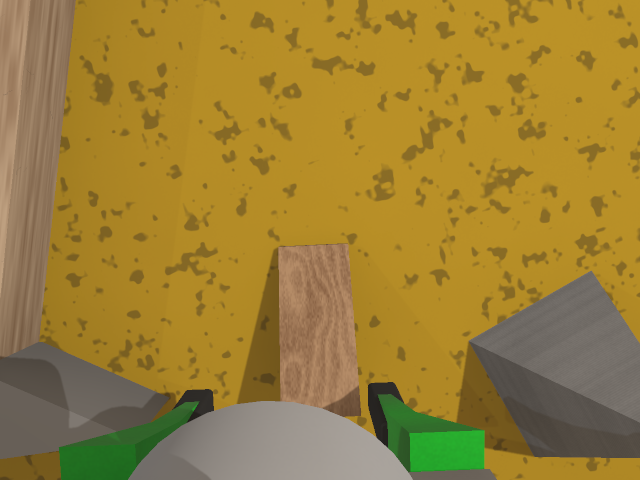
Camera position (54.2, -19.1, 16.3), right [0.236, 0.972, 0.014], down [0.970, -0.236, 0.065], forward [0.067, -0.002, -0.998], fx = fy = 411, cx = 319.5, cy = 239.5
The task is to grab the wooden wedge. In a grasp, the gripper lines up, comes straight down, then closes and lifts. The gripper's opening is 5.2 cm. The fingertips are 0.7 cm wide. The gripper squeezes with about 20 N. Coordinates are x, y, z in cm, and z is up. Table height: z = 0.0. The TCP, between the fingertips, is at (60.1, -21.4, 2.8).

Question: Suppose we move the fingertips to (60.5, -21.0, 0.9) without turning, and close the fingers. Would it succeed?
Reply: Yes.

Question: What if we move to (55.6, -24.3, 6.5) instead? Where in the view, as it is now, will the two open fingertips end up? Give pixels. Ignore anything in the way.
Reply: (9, 326) and (226, 318)

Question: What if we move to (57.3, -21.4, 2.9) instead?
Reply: (191, 323) and (348, 317)
